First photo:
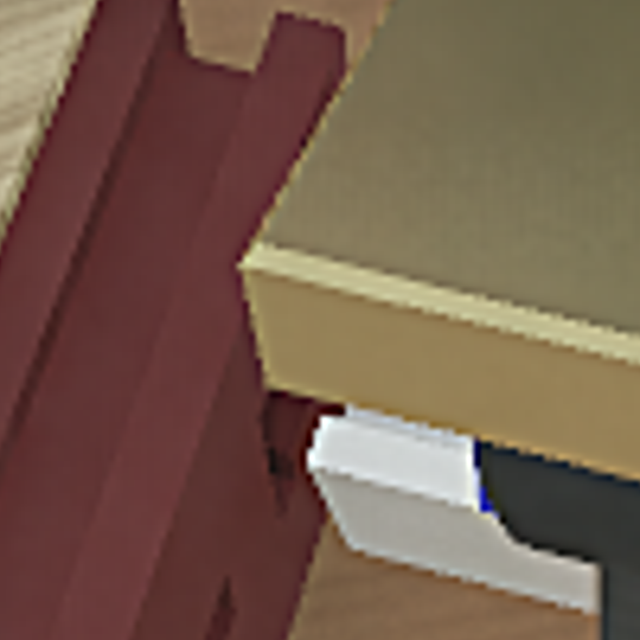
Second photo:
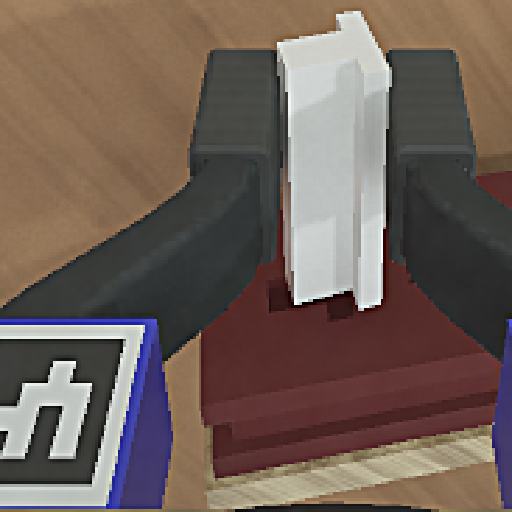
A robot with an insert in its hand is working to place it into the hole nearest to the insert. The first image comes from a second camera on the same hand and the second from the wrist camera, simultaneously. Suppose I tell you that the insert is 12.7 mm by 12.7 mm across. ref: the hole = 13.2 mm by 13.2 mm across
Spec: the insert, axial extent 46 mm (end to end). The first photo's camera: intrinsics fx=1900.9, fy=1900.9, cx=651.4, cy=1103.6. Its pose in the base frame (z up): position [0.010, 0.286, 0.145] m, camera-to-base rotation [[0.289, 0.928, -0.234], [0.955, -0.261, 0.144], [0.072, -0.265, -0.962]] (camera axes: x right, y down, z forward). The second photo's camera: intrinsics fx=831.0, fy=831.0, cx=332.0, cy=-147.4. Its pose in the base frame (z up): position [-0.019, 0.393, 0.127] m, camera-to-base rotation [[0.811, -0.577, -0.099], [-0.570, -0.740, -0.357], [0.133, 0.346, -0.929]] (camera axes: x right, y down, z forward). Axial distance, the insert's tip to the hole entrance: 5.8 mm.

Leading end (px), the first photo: (357, 425)
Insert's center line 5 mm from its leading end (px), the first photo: (424, 442)
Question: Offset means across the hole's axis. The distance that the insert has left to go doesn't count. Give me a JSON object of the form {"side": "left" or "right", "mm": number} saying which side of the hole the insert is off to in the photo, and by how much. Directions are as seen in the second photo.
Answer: {"side": "right", "mm": 3.5}
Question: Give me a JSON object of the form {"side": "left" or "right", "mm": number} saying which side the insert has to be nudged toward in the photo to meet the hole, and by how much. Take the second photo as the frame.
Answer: {"side": "left", "mm": 3.5}
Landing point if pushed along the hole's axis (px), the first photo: (277, 405)
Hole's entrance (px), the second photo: (308, 288)
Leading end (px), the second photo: (329, 278)
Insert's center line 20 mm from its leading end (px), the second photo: (328, 186)
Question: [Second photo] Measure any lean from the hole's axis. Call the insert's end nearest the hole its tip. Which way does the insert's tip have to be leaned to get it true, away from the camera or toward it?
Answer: Toward
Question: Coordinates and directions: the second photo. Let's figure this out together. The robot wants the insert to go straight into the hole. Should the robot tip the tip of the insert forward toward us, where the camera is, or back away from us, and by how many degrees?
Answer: Forward toward us, 6 degrees.
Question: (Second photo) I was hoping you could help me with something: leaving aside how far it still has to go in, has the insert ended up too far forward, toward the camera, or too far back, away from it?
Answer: forward
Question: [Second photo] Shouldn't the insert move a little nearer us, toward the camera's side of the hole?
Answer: No
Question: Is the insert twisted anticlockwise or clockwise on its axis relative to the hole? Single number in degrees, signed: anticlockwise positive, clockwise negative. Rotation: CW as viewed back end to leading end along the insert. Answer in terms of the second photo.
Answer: 9
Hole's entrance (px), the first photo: (297, 398)
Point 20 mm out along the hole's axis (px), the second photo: (295, 192)
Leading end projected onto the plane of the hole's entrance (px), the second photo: (332, 305)
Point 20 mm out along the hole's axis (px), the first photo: (566, 464)
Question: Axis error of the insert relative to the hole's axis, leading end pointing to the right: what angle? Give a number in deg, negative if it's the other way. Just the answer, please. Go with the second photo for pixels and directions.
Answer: -4
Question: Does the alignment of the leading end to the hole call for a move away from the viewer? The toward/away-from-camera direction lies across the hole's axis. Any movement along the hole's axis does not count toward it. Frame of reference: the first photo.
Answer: Yes
